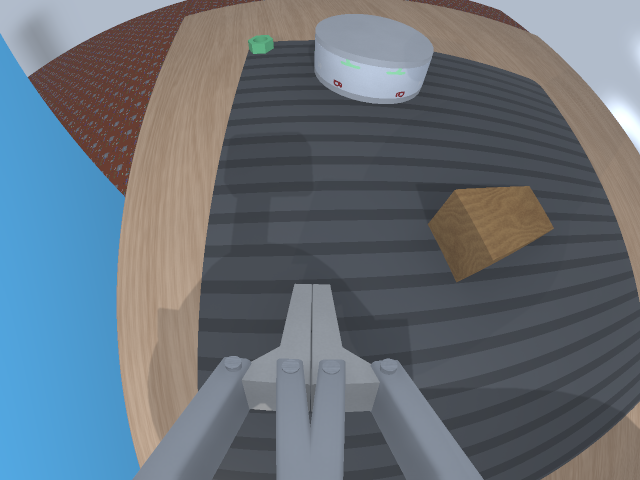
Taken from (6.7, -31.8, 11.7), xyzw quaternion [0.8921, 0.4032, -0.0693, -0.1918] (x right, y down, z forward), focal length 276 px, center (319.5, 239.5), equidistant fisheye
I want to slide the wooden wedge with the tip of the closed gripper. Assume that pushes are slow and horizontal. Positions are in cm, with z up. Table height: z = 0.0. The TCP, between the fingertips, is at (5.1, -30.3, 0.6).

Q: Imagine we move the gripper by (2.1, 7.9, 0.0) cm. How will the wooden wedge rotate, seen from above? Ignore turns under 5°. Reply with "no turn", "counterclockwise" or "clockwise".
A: clockwise

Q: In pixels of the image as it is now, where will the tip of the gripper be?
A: (459, 221)

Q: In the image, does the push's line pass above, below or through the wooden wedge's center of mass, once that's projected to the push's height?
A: Above it
